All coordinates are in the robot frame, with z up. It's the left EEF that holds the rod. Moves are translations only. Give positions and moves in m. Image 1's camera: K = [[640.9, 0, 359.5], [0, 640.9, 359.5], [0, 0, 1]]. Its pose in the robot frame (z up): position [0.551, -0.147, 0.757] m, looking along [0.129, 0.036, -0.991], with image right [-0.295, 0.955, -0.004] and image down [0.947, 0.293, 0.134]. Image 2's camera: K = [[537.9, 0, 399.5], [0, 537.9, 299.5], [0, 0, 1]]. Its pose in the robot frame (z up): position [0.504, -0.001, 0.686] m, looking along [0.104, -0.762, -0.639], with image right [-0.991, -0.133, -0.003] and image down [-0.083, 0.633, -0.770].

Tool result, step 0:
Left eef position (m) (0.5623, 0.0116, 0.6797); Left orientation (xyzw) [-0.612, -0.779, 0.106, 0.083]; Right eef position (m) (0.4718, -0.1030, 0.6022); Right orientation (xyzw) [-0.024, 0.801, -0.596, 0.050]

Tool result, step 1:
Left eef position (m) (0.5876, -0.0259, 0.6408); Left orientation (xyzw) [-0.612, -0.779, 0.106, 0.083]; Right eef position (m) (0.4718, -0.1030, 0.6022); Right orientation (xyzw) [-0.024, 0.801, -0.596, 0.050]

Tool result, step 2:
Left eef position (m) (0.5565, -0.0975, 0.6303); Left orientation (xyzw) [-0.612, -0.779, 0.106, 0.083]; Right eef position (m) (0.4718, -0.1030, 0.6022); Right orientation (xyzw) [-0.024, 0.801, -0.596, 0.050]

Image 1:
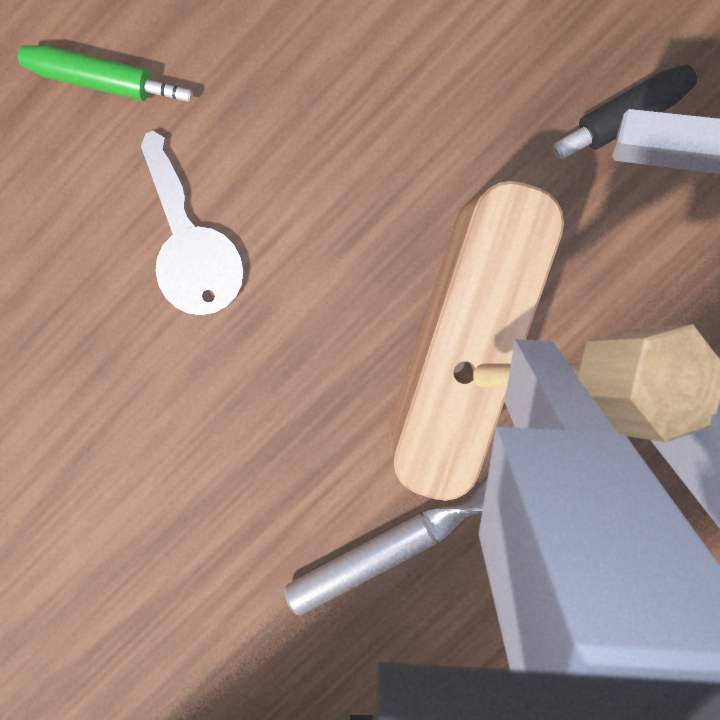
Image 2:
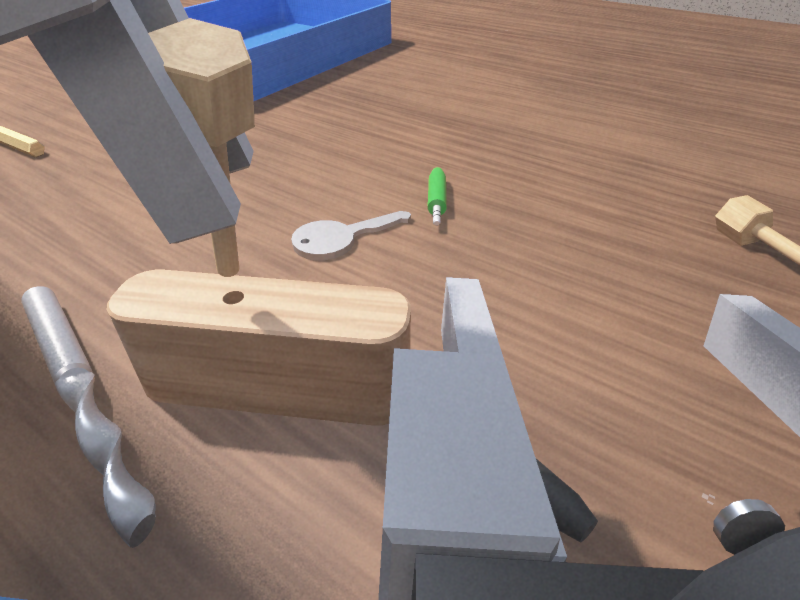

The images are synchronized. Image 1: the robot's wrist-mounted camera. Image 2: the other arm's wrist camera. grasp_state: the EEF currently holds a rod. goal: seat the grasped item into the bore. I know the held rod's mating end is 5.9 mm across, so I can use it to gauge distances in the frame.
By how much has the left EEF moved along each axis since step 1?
(-0.0311, -0.0716, -0.0105)

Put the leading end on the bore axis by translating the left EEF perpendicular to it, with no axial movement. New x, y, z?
(0.5584, -0.0997, 0.6303)
